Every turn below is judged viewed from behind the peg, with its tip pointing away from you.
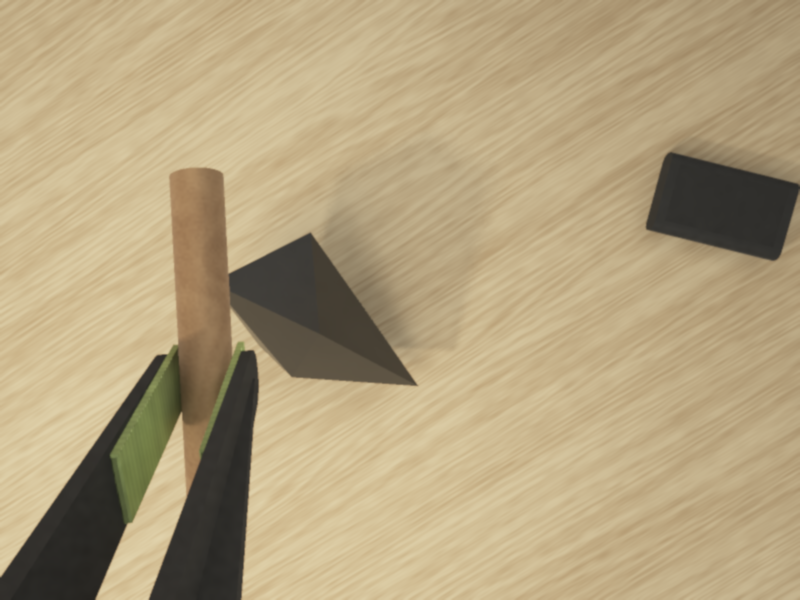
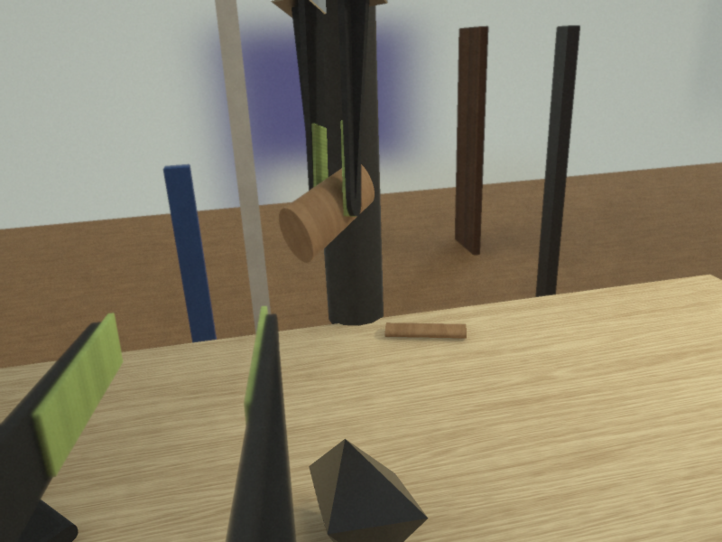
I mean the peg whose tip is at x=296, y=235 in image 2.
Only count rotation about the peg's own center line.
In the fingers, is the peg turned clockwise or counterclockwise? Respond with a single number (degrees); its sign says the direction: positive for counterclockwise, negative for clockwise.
-17

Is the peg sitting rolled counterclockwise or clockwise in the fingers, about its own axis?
Clockwise

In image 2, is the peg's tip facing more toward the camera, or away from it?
Toward
